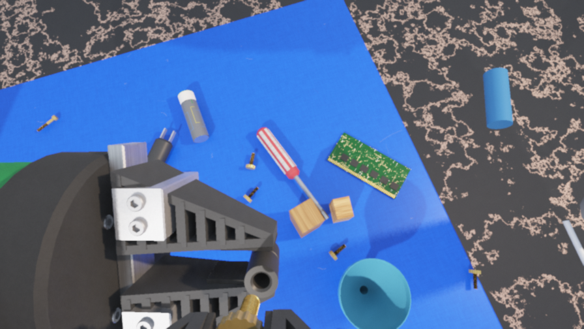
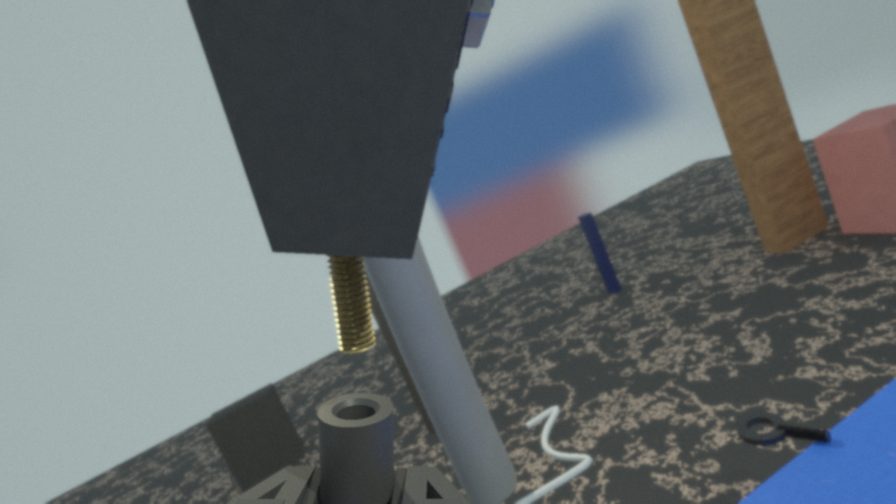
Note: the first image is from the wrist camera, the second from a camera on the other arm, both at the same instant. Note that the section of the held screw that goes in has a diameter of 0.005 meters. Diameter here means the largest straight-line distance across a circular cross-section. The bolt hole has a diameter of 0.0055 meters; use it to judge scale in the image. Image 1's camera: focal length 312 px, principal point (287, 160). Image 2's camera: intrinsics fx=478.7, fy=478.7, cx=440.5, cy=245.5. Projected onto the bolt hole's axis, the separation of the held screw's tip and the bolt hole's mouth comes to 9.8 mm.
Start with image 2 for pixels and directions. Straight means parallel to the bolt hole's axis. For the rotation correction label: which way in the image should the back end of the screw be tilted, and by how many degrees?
Right, 7°
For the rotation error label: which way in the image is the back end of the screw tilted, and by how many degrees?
Left, 7°
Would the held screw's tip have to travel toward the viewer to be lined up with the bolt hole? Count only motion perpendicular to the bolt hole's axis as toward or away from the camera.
No
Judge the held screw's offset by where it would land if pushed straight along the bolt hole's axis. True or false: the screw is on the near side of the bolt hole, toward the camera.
True
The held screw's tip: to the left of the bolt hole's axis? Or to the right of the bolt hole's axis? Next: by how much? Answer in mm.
Right, 0.5 mm
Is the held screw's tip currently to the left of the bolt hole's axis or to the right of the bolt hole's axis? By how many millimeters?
Right, 0.5 mm
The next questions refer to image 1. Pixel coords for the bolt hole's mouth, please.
(261, 282)
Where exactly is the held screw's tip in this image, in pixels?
(251, 302)
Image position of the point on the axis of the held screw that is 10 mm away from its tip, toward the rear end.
(245, 320)
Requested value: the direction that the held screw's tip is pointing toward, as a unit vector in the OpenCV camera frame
[0.03, -0.01, 1.00]
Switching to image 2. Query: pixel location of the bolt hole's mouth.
(356, 408)
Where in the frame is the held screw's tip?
(358, 347)
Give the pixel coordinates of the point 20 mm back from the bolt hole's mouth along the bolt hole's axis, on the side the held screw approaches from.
(353, 271)
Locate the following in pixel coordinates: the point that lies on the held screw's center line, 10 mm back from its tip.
(348, 276)
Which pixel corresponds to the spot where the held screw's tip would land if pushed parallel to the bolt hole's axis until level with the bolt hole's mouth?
(359, 415)
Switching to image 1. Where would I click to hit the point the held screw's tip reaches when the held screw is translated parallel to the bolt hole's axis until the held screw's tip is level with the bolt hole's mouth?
(254, 284)
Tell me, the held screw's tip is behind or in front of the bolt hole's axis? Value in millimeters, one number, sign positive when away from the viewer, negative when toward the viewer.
1.2
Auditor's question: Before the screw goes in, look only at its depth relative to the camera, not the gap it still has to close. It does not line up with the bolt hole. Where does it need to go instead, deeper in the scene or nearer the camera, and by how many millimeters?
Nearer the camera, 1.2 mm
